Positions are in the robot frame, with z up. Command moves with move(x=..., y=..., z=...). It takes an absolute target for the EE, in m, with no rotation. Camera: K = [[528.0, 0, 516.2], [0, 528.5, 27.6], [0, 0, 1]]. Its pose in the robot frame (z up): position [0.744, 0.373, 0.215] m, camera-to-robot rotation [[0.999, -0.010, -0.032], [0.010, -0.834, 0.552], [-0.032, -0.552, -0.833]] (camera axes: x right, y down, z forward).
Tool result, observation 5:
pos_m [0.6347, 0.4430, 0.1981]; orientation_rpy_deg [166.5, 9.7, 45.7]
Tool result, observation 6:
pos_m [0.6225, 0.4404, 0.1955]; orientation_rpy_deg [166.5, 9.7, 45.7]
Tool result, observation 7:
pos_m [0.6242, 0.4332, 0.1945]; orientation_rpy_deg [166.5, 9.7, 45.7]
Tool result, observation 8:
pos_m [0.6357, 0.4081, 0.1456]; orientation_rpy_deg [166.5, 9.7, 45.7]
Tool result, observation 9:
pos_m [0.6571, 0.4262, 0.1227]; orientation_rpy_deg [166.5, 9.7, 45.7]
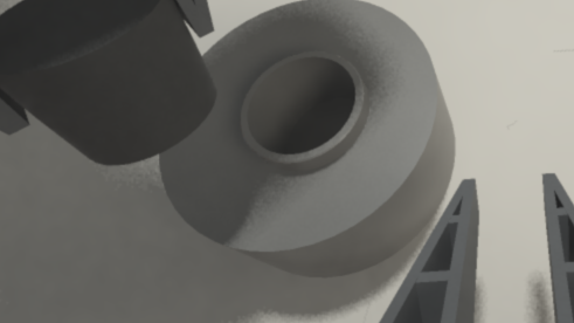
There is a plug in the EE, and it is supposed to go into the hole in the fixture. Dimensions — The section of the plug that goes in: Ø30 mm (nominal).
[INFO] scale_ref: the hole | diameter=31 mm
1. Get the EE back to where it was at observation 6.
move(x=0.6225, y=0.4404, z=0.1955)
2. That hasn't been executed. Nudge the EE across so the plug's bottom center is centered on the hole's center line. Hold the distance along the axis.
move(x=0.6755, y=0.4435, z=0.1227)
